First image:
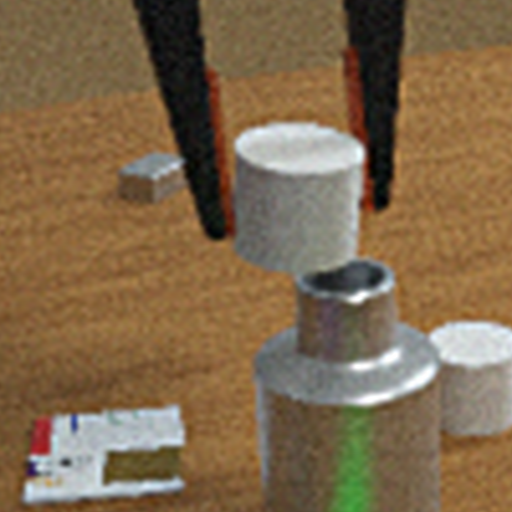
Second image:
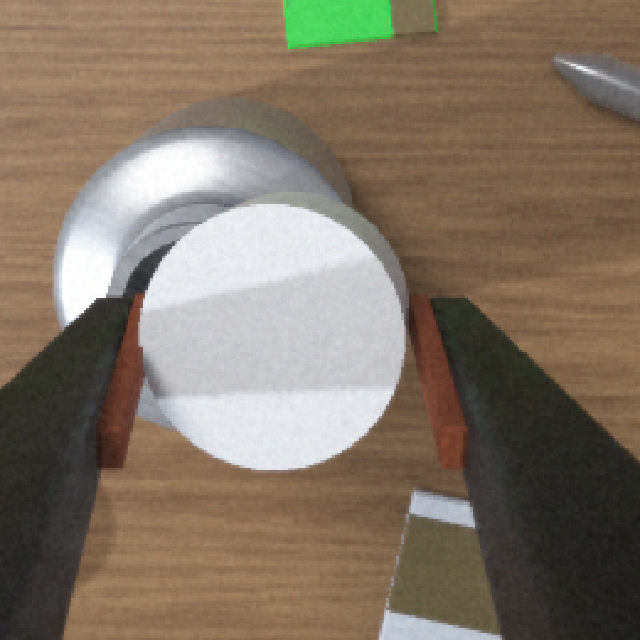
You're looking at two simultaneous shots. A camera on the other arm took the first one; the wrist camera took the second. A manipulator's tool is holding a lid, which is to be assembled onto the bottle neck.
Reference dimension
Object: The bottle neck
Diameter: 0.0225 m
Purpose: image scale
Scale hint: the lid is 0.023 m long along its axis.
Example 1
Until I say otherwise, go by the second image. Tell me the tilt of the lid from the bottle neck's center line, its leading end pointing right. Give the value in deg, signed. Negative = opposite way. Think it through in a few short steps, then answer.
Leading end at (292, 307)
20 mm back along its center line: (273, 333)
If it were straight, that would be at (289, 347)
The difference has a component of 16.0 px left
At about 9.9 px/mm, that's 16.0 / 9.9 = 1.6 mm
Its rear end leans asin(1.6 / 20) = 5° that way, so its leading end points right
Answer: 5

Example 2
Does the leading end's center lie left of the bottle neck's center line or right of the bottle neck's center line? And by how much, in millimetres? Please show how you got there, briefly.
Leading end at (292, 307), bottle neck at (196, 313)
Gap along the axis ≈ 10.3 mm
Pushed straight on, it lands at (293, 289)
Its miss has a component of 97.9 px right
Scale that way ≈ 8.21 px/mm
Offset = 97.9 / 8.21 = 11.9 mm
Answer: 11.9 mm right

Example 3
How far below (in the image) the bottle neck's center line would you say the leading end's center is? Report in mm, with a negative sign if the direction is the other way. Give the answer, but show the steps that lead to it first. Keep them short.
Leading end at (292, 307), bottle neck at (196, 313)
Gap along the axis ≈ 10.3 mm
Pushed straight on, it lands at (293, 289)
Its miss has a component of 23.7 px up in the image
Scale that way ≈ 8.09 px/mm
Offset = 23.7 / 8.09 = 2.9 mm
Answer: -2.9

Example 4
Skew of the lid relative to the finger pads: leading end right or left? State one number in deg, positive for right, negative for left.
6

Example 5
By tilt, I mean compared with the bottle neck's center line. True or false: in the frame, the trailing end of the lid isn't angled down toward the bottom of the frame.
True

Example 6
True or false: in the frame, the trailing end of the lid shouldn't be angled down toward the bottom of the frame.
False

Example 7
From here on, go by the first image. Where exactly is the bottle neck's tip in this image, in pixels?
(344, 276)

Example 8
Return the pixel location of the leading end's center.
(293, 246)

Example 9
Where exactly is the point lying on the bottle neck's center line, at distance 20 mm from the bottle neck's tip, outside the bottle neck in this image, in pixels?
(340, 191)

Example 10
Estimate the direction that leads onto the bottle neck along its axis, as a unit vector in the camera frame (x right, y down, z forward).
[0.05, 0.89, 0.46]

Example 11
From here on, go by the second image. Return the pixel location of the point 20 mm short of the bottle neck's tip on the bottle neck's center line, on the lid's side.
(181, 351)

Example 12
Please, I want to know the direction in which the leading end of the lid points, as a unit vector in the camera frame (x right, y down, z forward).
[0.10, -0.04, 0.99]

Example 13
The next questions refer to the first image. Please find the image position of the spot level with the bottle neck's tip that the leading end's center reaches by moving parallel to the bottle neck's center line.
(296, 290)

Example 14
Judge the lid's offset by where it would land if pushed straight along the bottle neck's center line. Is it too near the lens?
Yes

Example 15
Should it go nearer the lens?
No

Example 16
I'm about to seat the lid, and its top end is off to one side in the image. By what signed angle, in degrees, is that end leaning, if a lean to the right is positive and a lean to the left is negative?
6°

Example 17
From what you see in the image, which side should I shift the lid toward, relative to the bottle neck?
The right
